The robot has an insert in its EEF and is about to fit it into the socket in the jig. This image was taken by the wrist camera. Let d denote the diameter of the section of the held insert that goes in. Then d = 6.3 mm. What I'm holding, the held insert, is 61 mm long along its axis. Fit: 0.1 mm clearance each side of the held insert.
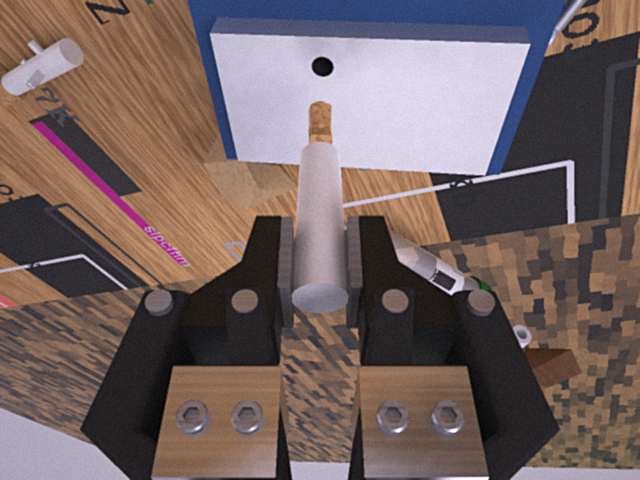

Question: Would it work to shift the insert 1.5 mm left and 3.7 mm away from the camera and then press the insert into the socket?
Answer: No. That move goes the wrong way. Tilt the insert's back end 6° left, pivoting on its tip. Move the insert 1.5 mm left and 3.7 mm towards the camera. Then push it straight in.

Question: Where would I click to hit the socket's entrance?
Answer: (322, 66)

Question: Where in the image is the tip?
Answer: (320, 109)

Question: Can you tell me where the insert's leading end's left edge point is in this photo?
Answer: (308, 108)

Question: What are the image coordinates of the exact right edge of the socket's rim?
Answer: (333, 69)

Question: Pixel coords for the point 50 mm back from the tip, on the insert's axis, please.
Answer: (320, 253)

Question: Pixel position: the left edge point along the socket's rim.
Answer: (311, 64)

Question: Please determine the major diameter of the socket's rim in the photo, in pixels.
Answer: 23 px

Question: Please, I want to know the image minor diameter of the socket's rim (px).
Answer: 20 px

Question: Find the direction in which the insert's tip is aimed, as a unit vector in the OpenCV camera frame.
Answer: [0.00, -0.79, 0.62]

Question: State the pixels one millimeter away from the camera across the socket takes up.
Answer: 3.0

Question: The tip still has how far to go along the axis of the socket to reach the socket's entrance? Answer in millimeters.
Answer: 14.9 mm

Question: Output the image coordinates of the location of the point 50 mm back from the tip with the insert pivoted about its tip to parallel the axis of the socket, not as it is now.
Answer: (293, 253)

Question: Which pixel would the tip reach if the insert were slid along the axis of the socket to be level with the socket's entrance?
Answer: (325, 78)
